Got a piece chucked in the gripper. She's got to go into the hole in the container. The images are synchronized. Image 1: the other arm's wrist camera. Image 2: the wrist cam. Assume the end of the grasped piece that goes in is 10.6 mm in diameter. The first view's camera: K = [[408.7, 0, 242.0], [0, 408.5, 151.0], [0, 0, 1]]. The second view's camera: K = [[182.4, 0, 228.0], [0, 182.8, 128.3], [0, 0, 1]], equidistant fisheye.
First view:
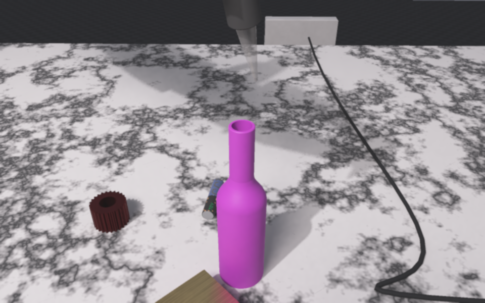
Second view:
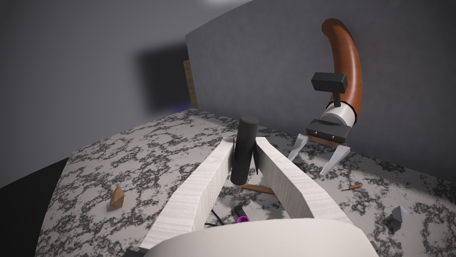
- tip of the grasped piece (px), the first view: (255, 80)
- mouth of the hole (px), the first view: (241, 125)
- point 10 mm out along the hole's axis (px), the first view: (241, 110)
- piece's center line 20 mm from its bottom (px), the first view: (249, 47)
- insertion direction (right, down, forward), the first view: [0.00, 0.83, 0.55]
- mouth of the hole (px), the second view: (243, 220)
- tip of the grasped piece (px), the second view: (233, 204)
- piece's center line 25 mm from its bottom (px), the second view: (237, 187)
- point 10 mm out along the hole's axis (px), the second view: (242, 215)
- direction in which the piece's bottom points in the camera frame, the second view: [-0.12, 0.92, 0.37]
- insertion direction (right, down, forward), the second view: [0.15, 0.92, 0.35]
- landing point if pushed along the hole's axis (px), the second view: (236, 219)
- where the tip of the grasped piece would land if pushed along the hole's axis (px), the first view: (254, 122)
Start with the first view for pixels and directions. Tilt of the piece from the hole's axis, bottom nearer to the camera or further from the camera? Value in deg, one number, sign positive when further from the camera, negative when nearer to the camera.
12
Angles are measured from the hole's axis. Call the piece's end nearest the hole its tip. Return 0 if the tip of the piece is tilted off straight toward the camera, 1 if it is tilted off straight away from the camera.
1
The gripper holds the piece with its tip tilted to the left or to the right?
The tip is tilted to the right.
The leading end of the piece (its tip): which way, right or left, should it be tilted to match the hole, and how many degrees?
Left, 10°
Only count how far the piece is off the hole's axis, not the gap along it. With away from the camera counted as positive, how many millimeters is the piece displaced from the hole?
4.0 mm
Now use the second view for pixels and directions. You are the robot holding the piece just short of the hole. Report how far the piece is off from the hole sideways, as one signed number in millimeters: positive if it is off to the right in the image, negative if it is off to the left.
-7.2 mm
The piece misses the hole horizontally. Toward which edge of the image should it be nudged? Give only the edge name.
right
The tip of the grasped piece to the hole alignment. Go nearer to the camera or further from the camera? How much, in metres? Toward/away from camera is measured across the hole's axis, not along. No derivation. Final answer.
0.0042 m nearer
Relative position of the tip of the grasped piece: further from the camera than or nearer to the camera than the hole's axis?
further
